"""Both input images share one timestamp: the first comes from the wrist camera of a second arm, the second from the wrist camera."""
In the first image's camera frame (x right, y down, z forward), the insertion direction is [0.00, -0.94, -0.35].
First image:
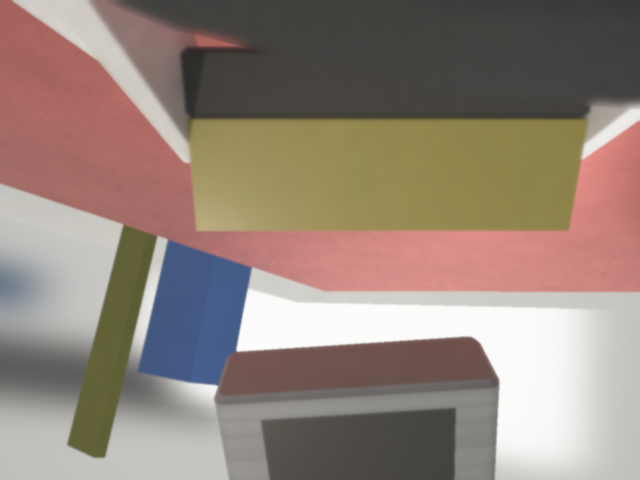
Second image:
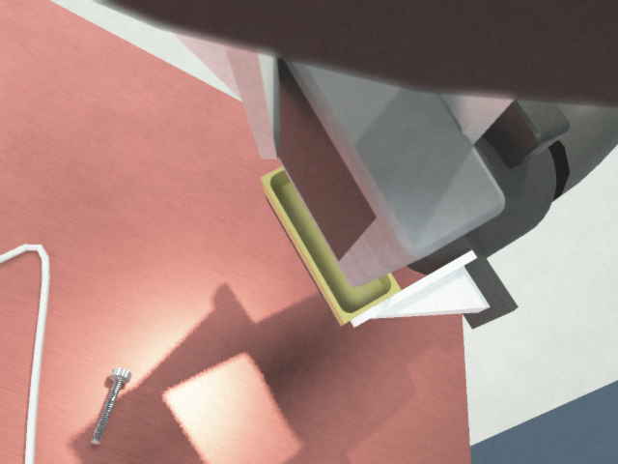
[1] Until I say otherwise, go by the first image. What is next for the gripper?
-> Tilt the gripped cartridge's back end 4 degrees to the left, pivoting on its leading end. Move the gripped cartridge 3.4 mm to the right and 1.4 mm further from the camera. Then push it straight in.
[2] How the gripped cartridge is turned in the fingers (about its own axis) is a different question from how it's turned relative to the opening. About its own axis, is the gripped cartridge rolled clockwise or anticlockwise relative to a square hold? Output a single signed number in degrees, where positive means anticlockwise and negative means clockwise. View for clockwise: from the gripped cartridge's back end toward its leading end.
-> 29
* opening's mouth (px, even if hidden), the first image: (376, 209)
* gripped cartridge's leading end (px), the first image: (353, 363)
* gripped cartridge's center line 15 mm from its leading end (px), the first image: (357, 424)
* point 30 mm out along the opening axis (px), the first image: (371, 354)
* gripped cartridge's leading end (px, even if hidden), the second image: (331, 193)
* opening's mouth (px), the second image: (329, 232)
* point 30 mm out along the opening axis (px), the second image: (334, 207)
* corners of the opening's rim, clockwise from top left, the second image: (266, 179), (313, 154), (395, 288), (346, 317)
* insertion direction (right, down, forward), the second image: [-0.02, 0.24, 0.97]
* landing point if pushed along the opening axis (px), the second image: (327, 222)
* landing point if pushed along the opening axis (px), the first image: (357, 211)
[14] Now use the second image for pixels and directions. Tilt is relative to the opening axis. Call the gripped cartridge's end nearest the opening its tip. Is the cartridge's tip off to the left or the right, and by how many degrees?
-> The left, 2°
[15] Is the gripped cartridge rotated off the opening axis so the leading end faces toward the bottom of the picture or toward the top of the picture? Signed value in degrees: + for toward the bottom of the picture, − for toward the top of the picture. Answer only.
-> -4
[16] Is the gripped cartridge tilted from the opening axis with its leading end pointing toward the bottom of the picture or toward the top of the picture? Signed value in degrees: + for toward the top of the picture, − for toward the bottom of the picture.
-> 4
